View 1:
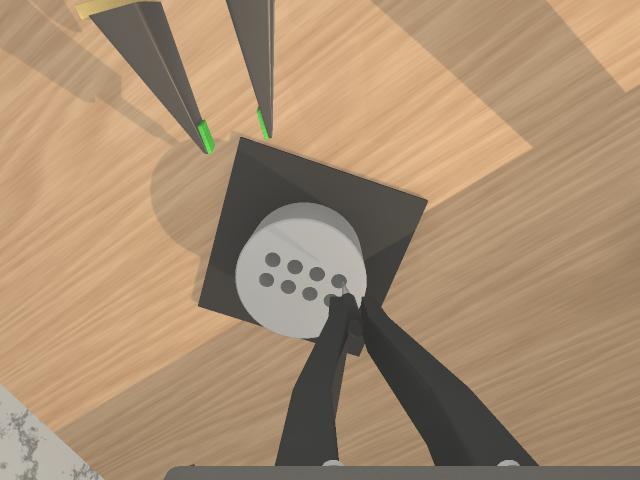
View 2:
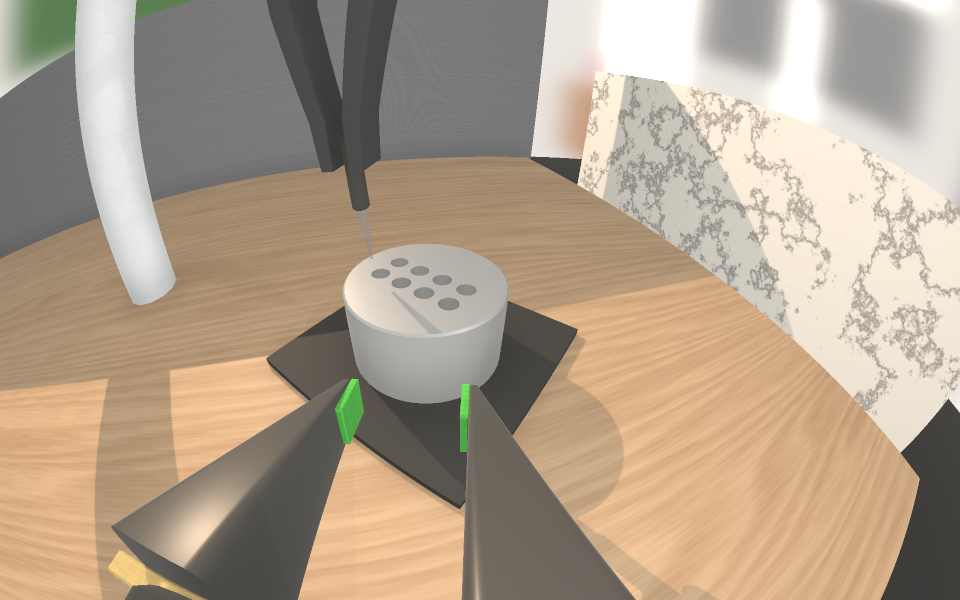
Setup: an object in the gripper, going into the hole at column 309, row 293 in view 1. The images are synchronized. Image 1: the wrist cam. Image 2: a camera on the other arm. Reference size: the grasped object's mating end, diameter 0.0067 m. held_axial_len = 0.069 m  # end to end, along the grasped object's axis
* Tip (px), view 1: (342, 282)
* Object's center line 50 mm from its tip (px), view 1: (350, 313)
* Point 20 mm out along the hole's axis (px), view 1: (308, 307)
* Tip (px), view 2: (371, 258)
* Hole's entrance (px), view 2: (419, 270)
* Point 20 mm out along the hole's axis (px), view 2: (419, 239)
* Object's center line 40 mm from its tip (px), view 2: (358, 191)
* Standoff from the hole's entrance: 11.9 mm
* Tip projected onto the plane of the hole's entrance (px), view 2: (373, 276)
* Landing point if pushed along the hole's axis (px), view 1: (342, 275)
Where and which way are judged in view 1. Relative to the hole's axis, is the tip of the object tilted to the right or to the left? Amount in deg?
Left, 3.0°
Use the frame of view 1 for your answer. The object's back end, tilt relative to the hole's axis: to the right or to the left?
Right
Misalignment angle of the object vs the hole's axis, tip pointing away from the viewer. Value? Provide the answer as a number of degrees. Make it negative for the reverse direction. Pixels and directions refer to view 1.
6.2
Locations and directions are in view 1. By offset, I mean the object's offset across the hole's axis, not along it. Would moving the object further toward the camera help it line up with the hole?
No
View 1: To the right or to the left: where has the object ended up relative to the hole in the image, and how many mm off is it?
To the right, 22.3 mm
